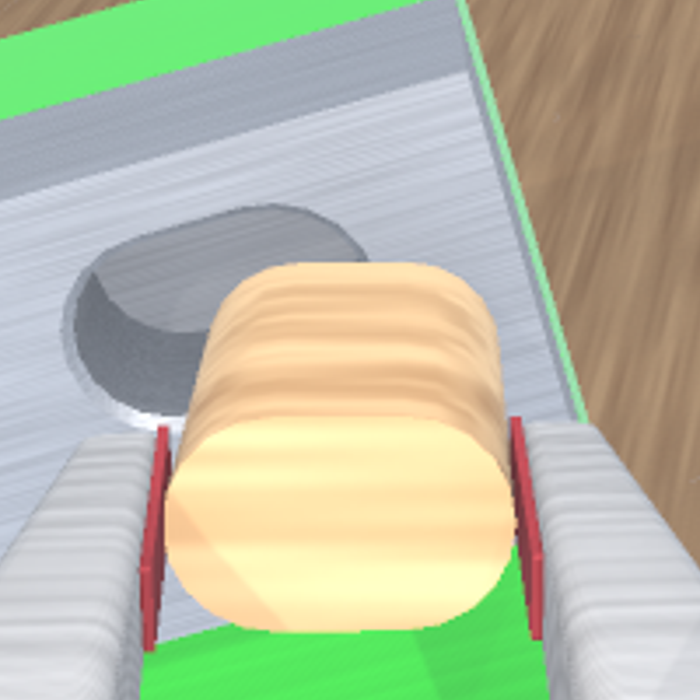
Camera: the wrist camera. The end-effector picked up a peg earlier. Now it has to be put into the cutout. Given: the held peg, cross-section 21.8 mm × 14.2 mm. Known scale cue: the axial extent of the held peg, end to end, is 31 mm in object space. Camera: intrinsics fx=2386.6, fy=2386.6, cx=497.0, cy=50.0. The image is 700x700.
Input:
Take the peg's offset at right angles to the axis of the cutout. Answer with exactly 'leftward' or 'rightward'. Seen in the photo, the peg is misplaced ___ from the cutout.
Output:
rightward

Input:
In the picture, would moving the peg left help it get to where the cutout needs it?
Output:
Yes

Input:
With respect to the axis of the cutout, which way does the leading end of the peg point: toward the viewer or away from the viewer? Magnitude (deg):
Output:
7° away

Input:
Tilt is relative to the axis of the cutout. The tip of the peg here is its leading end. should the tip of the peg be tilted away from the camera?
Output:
no

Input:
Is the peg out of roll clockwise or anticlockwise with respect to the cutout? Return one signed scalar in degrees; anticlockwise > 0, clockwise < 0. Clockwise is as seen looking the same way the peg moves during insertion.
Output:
-16

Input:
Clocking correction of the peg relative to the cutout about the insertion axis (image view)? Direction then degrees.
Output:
CCW 16 deg

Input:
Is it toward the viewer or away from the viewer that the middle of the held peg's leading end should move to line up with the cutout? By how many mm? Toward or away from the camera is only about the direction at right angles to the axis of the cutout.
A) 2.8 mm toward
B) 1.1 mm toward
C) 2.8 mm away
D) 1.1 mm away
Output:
B

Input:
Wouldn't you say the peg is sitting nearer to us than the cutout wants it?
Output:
No

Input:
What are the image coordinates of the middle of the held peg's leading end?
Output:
(353, 353)

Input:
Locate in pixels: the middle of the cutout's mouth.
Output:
(221, 319)

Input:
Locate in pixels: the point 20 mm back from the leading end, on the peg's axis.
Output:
(345, 455)

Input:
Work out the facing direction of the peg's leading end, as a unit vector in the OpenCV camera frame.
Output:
[-0.03, -0.21, 0.98]

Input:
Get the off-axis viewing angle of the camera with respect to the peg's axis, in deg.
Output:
20

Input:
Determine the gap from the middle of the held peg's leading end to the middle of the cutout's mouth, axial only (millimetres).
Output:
3.0

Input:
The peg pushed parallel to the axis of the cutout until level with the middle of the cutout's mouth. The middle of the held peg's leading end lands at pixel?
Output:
(353, 335)

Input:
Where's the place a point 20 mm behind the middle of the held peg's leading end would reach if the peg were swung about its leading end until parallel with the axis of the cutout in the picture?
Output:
(357, 488)

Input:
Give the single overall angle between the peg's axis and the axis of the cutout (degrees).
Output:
7
